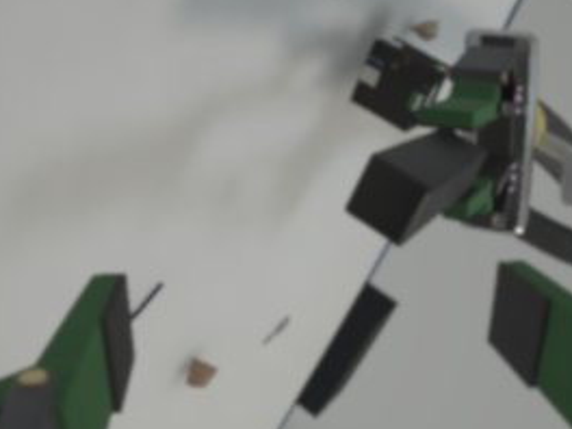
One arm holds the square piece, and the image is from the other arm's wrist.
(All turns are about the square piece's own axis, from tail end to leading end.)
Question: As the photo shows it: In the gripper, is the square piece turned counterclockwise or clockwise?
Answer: Clockwise
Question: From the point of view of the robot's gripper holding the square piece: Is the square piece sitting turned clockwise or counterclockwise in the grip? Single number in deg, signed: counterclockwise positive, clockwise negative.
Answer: 25
